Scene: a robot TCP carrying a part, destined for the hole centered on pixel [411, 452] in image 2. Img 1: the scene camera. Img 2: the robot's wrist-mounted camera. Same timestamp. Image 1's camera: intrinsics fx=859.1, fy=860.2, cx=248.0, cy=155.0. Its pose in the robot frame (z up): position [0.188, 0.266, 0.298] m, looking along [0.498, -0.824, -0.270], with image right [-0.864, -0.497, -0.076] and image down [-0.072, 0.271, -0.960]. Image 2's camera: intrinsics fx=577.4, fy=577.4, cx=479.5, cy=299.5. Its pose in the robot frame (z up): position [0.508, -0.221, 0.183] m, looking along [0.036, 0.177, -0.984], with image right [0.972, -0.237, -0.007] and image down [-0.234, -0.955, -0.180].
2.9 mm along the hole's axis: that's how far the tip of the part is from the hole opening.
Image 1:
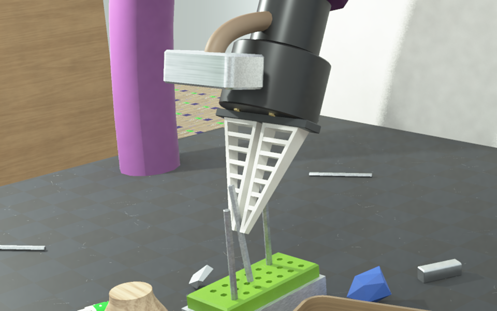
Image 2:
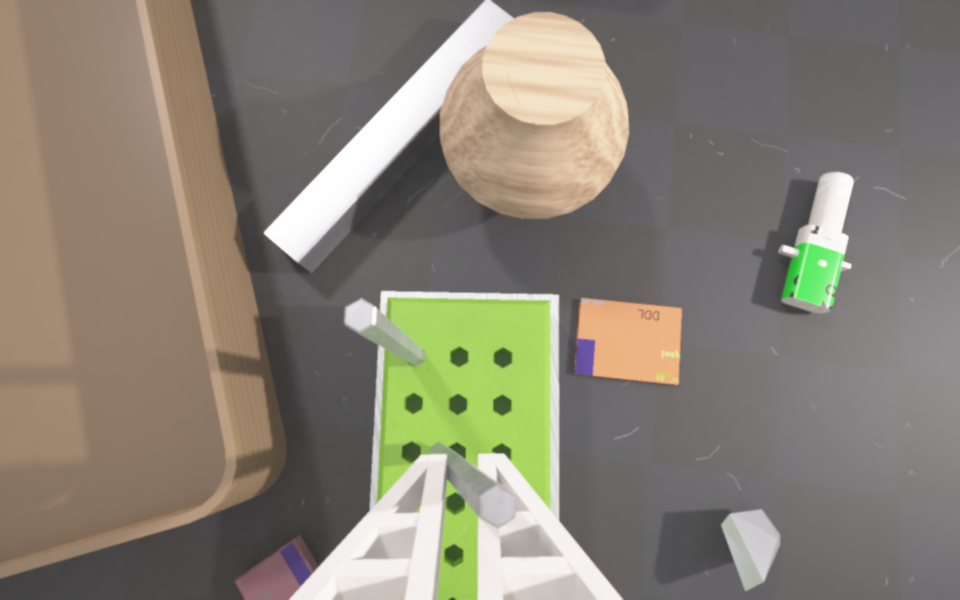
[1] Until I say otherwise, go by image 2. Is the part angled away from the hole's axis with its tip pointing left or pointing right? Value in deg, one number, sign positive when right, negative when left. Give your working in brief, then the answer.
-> Tip at [438, 452]
50 mm back along its center line: [469, 480]
If it were straight, that would be at [413, 477]
The difference has a component of 55.5 px right
At about 6.33 px/mm, that's 55.5 / 6.33 = 8.8 mm
Its back end leans asin(8.8 / 50) = 10° that way, so its tip points left
Answer: -10
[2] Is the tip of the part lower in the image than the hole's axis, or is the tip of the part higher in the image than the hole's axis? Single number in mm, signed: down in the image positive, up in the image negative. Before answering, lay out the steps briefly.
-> Tip at [438, 452], hole at [411, 452]
Gap along the axis ≈ 2.9 mm
Pushed straight in, it lands at [439, 451]
Its miss has a component of 0.9 px up in the image
Scale that way ≈ 4.17 px/mm
Offset = 0.9 / 4.17 = 0.2 mm
Answer: -0.2
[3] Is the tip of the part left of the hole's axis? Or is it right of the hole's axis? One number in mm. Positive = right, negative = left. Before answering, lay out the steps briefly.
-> Tip at [438, 452], hole at [411, 452]
Gap along the axis ≈ 2.9 mm
Pushed straight in, it lands at [439, 451]
Its miss has a component of 27.9 px right
Scale that way ≈ 4.04 px/mm
Offset = 27.9 / 4.04 = 6.9 mm
Answer: 6.9
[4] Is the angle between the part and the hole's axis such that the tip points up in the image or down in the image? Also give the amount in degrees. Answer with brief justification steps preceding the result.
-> Tip at [438, 452]
50 mm back along its center line: [469, 480]
If it were straight, that would be at [413, 477]
The difference has a component of 3.6 px down in the image
At about 6.59 px/mm, that's 3.6 / 6.59 = 0.5 mm
Its back end leans asin(0.5 / 50) = 1° that way, so its tip points up in the image
Answer: up, 1 deg
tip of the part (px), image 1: [250, 281]
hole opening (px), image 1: [257, 287]
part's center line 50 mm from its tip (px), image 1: [237, 215]
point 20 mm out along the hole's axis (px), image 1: [255, 261]
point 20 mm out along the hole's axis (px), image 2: [399, 459]
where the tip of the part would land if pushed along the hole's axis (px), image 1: [250, 285]
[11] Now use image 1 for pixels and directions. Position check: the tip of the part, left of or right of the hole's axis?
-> left
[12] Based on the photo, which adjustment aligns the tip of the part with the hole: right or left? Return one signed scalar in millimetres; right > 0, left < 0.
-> 5.0
